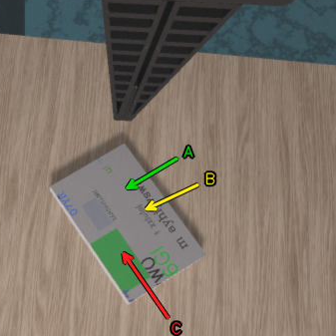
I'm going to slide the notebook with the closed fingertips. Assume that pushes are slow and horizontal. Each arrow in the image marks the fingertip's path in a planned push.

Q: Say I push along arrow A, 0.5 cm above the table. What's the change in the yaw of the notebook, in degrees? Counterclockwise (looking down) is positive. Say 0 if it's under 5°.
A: 16
